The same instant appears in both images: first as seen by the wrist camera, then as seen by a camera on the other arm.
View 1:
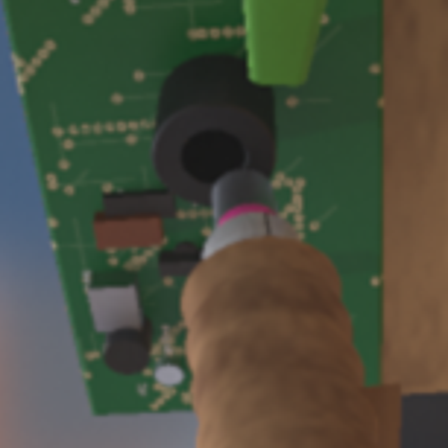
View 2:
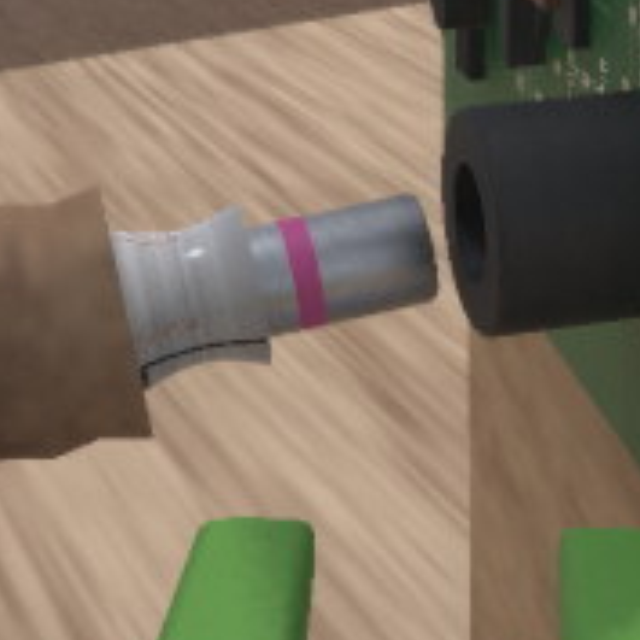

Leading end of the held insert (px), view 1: (242, 194)
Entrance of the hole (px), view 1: (213, 157)
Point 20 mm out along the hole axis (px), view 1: (209, 247)
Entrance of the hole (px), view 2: (468, 223)
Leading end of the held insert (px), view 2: (423, 246)
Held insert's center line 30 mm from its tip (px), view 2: (34, 330)
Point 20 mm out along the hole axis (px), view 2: (196, 253)
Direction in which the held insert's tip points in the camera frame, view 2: [0.96, -0.20, 0.17]
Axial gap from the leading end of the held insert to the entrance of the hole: 2.3 mm
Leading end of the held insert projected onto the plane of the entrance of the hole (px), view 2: (452, 243)
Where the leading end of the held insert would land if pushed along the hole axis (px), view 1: (242, 184)

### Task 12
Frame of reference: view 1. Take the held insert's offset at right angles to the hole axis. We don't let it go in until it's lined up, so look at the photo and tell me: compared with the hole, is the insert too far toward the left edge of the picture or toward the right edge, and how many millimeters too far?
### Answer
Toward the right edge, 4.1 mm

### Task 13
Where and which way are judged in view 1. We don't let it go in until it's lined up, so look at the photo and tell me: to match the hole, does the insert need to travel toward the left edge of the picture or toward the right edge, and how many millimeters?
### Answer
Toward the left edge, 4.1 mm

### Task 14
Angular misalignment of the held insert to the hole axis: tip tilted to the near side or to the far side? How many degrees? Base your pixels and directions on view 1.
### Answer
Far side, 1.0°

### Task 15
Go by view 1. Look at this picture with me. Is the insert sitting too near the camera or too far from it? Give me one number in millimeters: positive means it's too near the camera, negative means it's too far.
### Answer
-4.3 mm

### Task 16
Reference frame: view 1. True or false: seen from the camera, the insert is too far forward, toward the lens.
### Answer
False
